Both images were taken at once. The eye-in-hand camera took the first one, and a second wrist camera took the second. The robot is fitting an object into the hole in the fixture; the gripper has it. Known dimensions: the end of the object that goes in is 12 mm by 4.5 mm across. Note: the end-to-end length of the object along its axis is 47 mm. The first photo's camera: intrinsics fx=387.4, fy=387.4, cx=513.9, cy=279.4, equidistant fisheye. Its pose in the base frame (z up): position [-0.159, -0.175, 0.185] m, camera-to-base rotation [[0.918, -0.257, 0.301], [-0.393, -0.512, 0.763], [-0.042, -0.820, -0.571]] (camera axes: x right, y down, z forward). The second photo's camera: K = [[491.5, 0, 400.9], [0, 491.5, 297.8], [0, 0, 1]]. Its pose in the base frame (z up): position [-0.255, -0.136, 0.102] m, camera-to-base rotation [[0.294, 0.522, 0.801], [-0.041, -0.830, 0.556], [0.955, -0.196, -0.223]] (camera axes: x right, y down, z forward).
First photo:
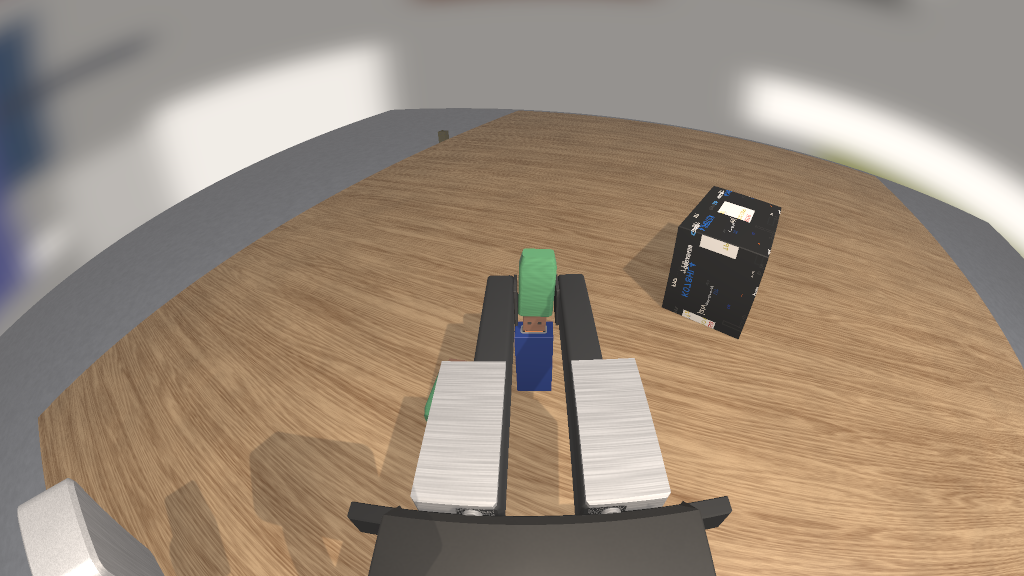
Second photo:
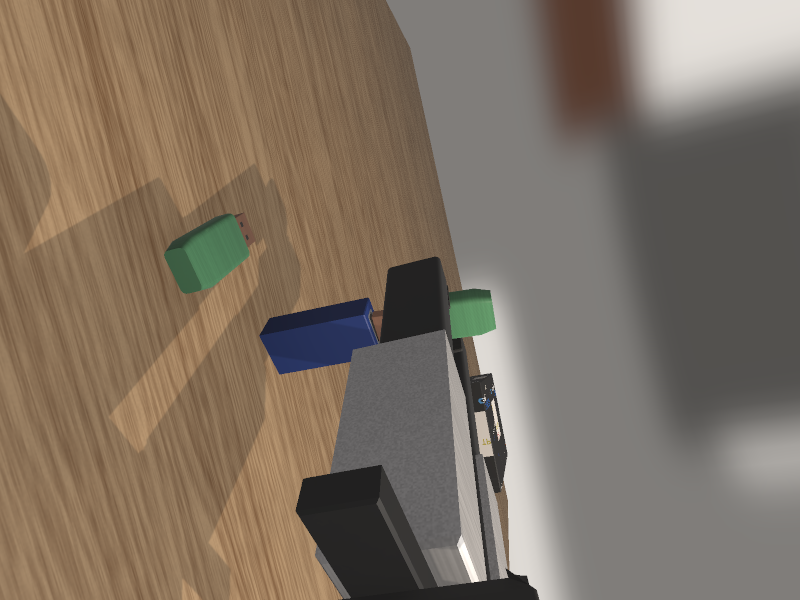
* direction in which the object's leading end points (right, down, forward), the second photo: [-0.97, 0.15, 0.20]
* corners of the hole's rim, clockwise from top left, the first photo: [522, 326], [545, 326], [545, 332], [522, 332]
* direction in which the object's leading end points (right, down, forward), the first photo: [-0.02, 0.82, 0.57]
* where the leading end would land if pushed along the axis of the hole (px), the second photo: [374, 326]
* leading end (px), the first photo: [533, 328]
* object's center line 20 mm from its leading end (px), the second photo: [424, 319]
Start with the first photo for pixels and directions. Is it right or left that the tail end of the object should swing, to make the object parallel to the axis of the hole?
left
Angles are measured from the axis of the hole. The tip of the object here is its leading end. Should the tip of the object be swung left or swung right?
It should be swung right.
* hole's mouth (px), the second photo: [374, 326]
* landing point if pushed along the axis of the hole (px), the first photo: [533, 329]
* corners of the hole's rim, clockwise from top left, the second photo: [370, 311], [380, 335], [378, 342], [369, 317]
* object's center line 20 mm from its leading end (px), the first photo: [535, 298]
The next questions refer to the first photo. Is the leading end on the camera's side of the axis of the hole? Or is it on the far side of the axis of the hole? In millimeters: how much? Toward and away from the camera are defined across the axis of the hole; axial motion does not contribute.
0 mm
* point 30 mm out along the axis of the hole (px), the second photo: [447, 312]
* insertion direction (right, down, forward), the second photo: [-0.95, 0.20, 0.22]
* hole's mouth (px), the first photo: [533, 329]
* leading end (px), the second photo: [375, 326]
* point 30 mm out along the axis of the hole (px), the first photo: [533, 283]
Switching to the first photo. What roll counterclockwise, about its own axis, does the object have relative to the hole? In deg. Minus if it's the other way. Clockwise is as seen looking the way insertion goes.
2
